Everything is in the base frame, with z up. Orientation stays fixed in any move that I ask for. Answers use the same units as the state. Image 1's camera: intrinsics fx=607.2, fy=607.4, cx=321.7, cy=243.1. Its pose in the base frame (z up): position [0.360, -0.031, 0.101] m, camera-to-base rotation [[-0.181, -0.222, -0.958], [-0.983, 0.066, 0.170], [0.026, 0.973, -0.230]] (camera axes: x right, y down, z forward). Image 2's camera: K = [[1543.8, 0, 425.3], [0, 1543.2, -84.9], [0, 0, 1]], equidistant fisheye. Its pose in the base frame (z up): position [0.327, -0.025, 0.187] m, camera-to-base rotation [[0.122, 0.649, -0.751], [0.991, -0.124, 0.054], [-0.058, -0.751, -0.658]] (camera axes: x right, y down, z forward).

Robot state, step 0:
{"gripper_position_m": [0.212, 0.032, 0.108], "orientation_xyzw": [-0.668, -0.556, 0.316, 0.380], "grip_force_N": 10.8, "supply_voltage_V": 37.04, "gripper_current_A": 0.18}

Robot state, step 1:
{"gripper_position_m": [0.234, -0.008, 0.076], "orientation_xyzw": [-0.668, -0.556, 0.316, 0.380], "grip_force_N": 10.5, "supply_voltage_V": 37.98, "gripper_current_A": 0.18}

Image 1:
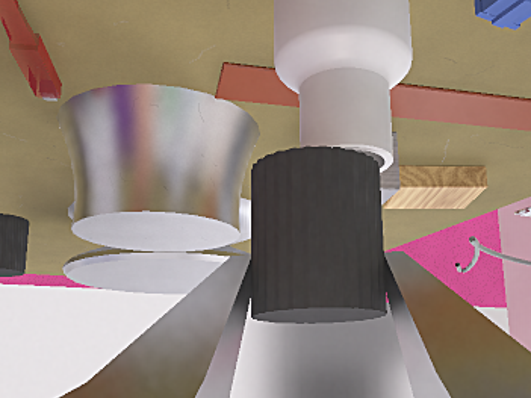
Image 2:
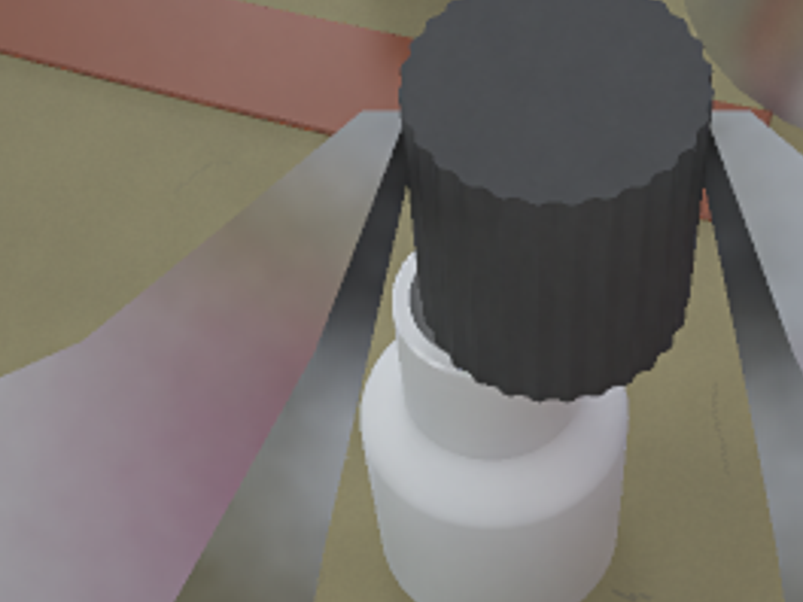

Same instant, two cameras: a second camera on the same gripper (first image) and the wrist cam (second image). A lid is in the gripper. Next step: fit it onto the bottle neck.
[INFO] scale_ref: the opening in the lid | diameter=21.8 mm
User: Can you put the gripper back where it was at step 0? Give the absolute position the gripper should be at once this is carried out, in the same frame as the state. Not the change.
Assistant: [0.212, 0.032, 0.108]

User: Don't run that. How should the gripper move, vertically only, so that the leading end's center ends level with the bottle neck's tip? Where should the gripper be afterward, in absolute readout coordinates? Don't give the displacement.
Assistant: [0.234, -0.008, 0.075]
